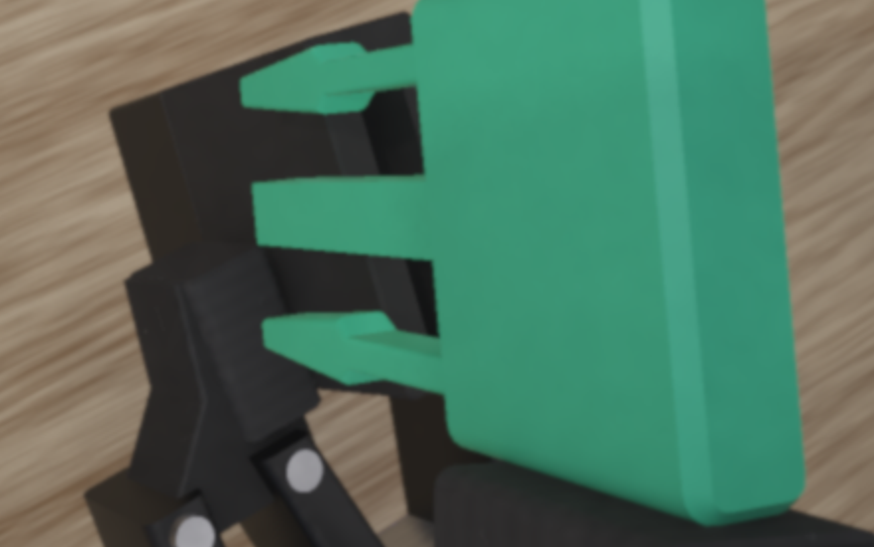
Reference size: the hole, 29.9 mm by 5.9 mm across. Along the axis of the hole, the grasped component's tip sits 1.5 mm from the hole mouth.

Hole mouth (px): (412, 201)
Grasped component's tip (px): (277, 210)
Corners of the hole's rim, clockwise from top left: (347, 68), (393, 54), (475, 332), (431, 350)
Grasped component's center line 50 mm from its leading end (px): (718, 225)
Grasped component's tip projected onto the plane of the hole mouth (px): (268, 212)

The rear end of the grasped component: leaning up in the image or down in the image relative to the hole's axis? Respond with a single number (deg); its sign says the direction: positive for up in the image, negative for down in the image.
-5

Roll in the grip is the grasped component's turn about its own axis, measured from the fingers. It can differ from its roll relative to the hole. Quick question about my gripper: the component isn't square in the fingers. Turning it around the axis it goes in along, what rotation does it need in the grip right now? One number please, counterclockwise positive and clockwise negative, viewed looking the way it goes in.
-6°

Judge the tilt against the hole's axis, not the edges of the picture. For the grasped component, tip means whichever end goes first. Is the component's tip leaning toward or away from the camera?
It's leaning away from the camera.

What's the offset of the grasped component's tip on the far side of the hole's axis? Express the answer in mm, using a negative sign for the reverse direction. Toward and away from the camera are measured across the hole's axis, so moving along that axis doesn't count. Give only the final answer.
-17.1

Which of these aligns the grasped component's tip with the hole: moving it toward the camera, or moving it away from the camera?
Away

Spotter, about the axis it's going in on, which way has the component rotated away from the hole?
Clockwise

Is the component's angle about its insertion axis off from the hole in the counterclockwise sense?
No.
